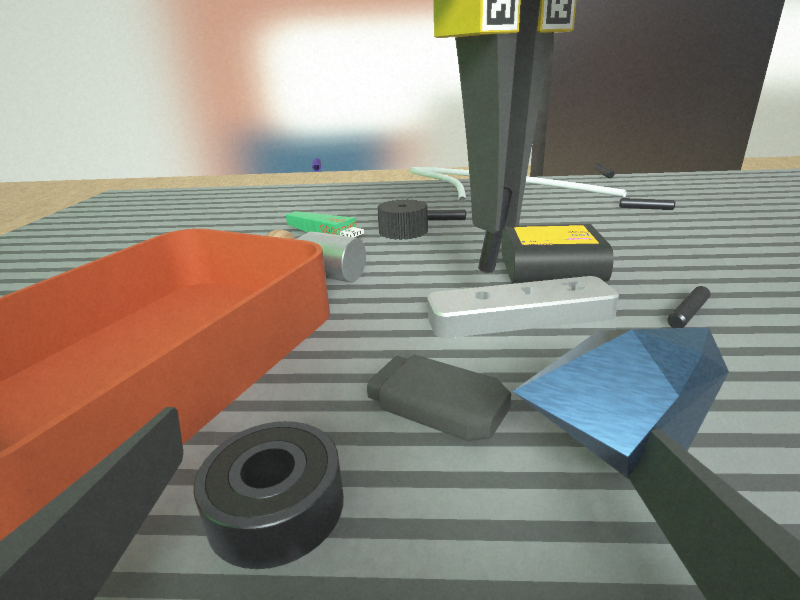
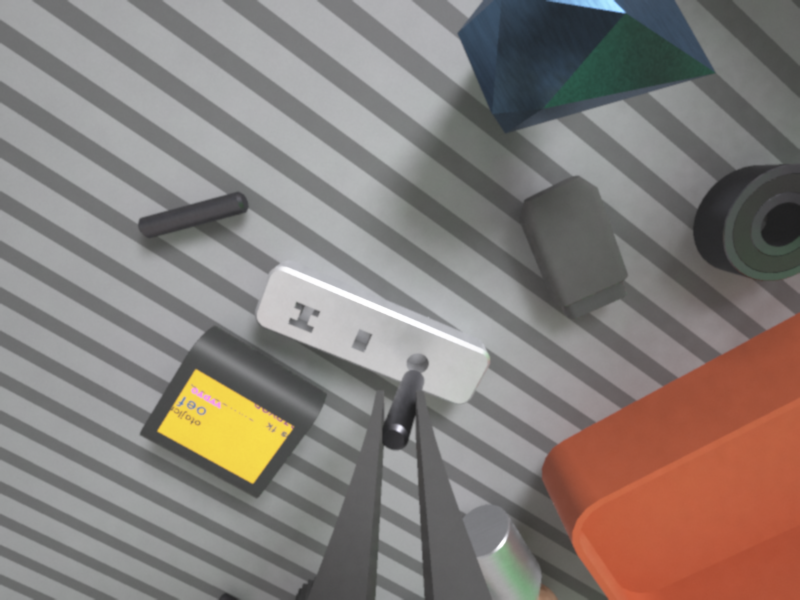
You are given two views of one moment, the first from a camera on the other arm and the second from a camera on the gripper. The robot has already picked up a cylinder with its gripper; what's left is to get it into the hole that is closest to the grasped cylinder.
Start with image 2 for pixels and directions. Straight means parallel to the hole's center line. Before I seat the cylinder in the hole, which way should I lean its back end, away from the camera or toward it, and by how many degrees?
Away from the camera, by 4.4 degrees.
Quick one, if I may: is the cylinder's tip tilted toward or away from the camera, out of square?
Away
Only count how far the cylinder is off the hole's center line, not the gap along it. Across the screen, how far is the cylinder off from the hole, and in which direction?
2 mm to the left
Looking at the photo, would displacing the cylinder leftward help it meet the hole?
No
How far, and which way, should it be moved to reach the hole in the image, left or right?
2 mm right
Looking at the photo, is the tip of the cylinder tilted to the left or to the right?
To the right.
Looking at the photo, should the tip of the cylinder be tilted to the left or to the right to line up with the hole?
To the left.
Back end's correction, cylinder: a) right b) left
a
